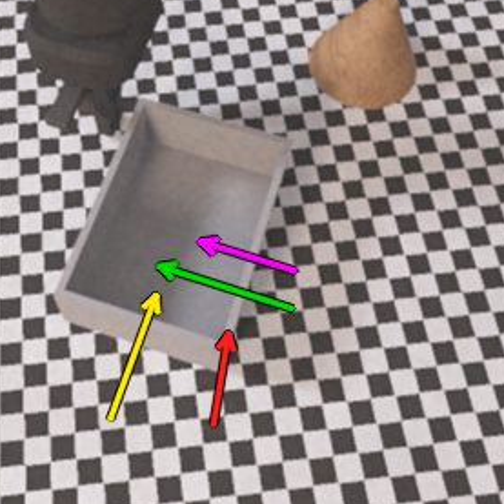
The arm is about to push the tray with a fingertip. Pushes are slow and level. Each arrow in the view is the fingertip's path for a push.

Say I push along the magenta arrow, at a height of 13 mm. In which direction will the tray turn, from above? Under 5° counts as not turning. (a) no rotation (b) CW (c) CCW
a
